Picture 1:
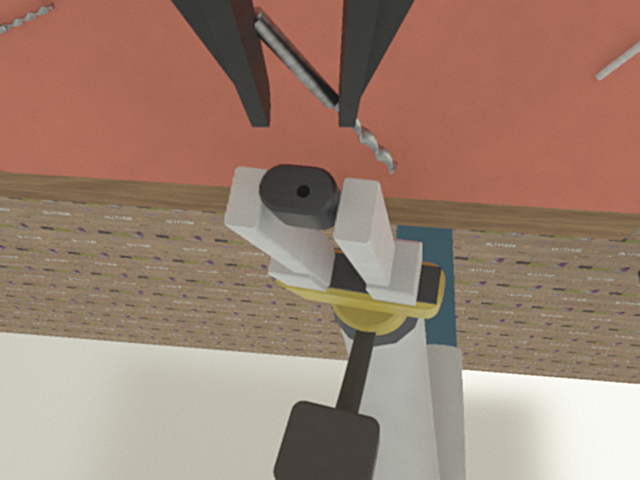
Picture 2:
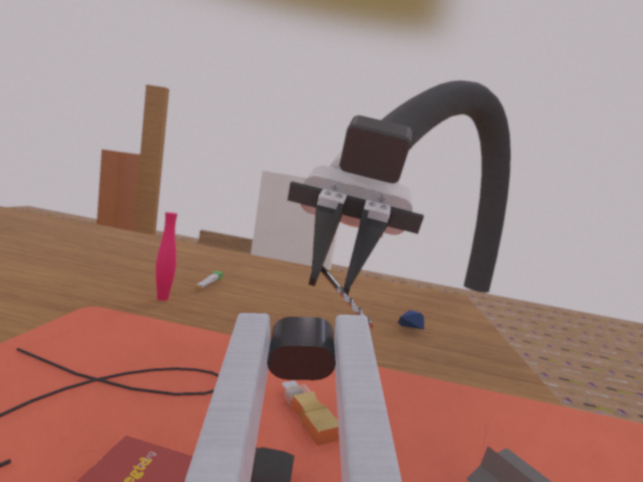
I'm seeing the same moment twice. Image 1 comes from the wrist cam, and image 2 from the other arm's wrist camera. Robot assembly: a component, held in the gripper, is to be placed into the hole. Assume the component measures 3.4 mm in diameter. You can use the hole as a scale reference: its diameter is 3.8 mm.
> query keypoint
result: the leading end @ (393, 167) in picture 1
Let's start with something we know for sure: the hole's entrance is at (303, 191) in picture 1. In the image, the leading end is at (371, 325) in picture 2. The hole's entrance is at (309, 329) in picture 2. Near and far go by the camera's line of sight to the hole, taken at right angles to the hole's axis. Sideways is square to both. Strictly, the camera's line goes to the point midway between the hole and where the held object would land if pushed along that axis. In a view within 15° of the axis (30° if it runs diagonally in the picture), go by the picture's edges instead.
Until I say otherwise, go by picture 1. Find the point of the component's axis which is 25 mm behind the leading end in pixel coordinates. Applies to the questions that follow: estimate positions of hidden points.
(346, 116)
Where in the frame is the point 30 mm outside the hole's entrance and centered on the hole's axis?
(271, 145)
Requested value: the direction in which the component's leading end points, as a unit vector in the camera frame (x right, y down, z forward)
[0.51, 0.29, 0.81]
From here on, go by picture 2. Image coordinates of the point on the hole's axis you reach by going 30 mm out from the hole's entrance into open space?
(310, 287)
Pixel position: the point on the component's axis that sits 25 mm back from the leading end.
(345, 295)
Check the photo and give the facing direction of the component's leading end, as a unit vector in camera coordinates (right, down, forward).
[0.35, 0.34, -0.87]
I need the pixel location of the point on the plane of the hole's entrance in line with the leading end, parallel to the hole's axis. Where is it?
(375, 342)
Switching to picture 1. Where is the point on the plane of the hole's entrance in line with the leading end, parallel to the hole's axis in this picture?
(395, 182)
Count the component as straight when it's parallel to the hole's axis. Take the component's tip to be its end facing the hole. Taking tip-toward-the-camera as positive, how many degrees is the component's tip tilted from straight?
13 degrees
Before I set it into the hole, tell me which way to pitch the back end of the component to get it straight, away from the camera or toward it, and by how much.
Toward the camera by 13°
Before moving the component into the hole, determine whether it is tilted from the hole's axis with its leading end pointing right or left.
right
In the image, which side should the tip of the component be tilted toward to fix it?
Left
